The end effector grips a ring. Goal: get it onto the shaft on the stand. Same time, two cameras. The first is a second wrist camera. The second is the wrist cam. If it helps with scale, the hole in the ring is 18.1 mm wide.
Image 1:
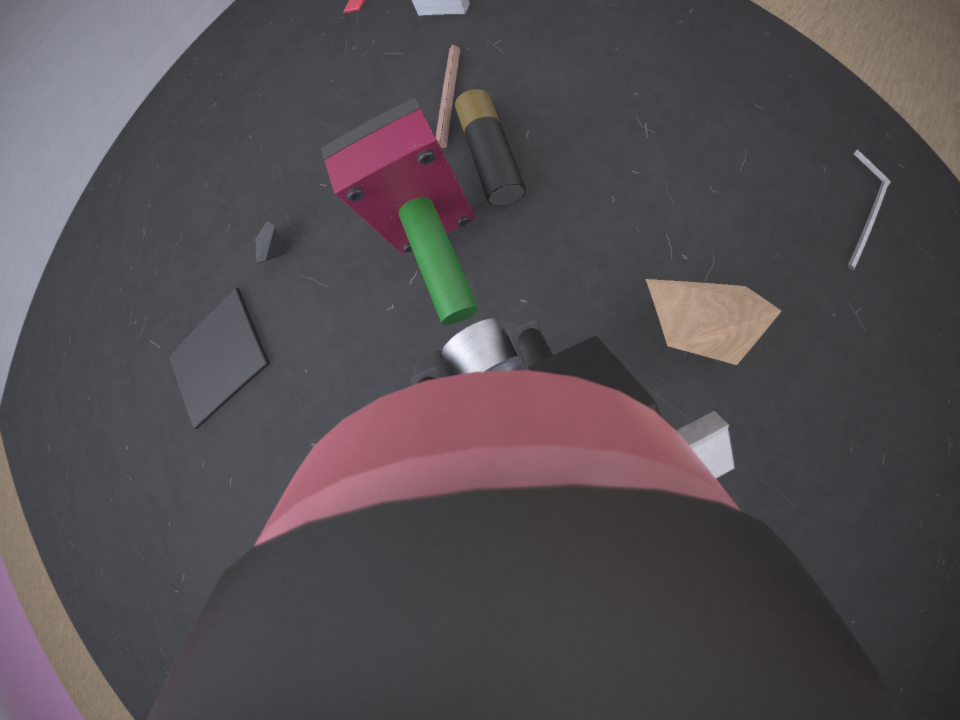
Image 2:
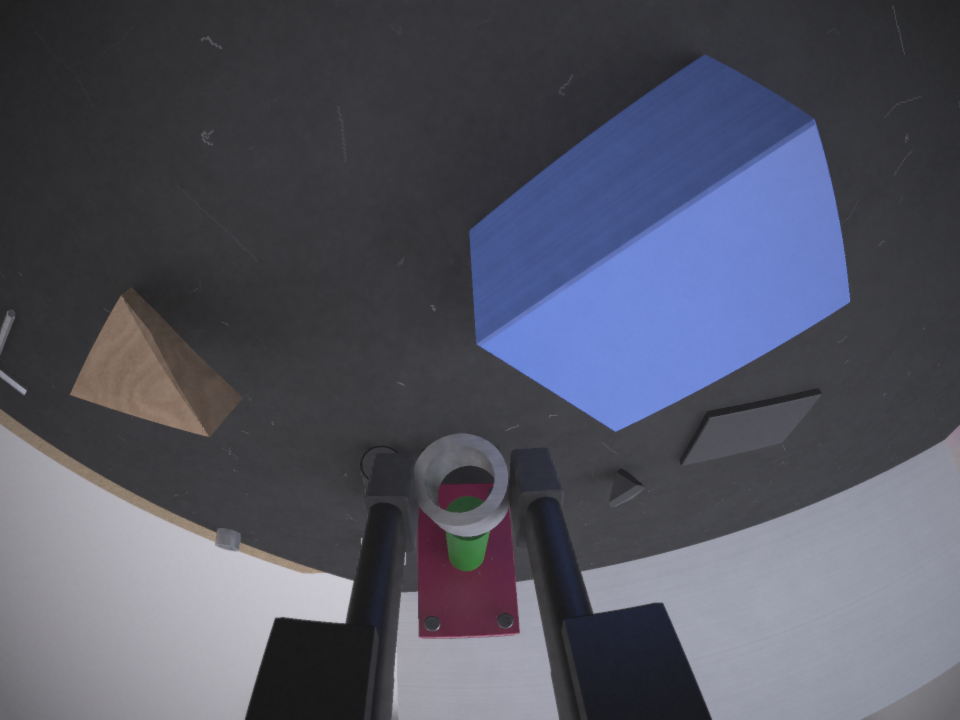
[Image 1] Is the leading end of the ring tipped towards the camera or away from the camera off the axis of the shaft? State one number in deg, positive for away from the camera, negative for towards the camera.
7

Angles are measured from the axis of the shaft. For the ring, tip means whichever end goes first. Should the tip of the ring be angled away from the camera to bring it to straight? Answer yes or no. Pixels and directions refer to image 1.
no

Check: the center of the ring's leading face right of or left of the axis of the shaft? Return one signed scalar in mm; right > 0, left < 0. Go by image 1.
0.5

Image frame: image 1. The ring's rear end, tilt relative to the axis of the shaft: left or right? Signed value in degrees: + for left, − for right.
-8

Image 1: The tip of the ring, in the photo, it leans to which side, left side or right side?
left

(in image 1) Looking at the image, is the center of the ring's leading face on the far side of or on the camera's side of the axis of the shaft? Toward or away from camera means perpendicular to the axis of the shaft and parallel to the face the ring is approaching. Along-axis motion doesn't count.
far side
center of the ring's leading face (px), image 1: (470,338)
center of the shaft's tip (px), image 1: (460,316)
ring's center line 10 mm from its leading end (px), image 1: (484,360)
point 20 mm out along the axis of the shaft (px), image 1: (480,366)
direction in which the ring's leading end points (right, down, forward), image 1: [-0.49, -0.82, 0.29]
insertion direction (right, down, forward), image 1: [-0.38, -0.91, 0.17]
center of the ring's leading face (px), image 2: (468,494)
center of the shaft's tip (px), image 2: (468,518)
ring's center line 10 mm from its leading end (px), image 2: (463,485)
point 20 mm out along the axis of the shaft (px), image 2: (469,495)
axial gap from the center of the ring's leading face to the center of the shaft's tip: 8.2 mm
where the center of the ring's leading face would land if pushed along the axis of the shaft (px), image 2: (467,504)
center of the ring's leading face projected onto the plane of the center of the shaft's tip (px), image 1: (462,318)
